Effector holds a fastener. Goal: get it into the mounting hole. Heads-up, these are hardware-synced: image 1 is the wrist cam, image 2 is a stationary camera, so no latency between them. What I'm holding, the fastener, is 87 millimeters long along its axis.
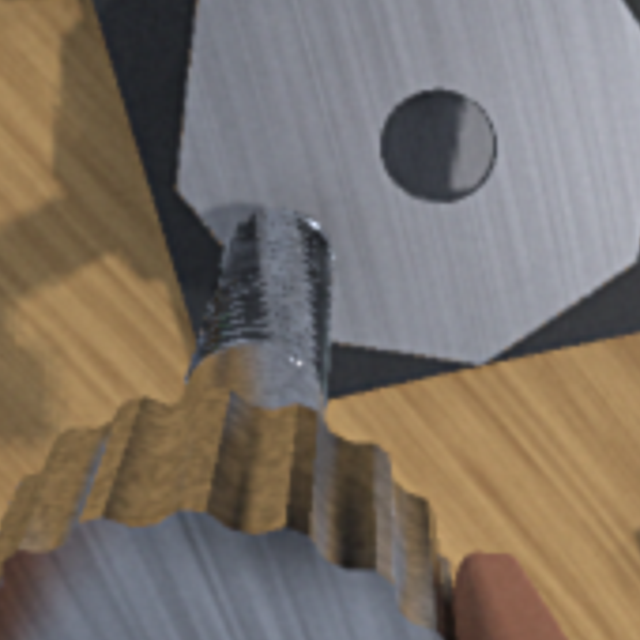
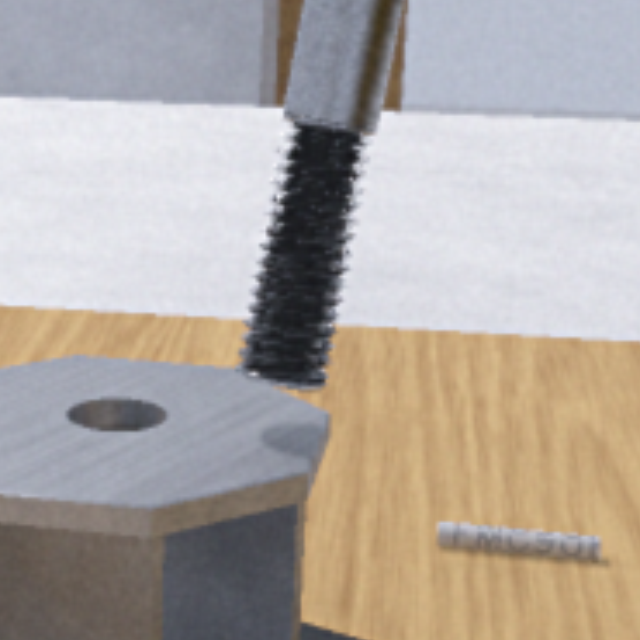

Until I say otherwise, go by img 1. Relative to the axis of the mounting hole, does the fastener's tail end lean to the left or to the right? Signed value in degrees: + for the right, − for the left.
1
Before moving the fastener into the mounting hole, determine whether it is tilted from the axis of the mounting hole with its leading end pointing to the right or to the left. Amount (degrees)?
left, 1 degree
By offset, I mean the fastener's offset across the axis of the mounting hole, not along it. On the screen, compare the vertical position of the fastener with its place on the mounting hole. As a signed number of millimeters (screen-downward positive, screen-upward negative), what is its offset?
+15.9 mm
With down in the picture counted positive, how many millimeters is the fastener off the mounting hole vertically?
15.9 mm
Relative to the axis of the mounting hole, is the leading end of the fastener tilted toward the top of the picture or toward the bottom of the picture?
up
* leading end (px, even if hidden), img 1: x=279, y=257
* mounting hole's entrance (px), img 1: x=438, y=146
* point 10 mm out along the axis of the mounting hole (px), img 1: x=443, y=151
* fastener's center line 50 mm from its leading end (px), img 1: x=246, y=446
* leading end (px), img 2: x=279, y=380
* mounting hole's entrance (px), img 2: x=117, y=414
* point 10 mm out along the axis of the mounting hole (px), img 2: x=118, y=358
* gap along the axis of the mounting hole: 8.7 mm
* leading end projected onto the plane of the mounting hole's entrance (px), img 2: x=277, y=431
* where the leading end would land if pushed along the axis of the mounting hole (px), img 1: x=284, y=247
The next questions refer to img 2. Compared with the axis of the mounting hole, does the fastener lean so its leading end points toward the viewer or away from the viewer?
toward
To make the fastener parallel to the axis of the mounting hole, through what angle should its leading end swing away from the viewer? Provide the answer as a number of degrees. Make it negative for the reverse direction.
9
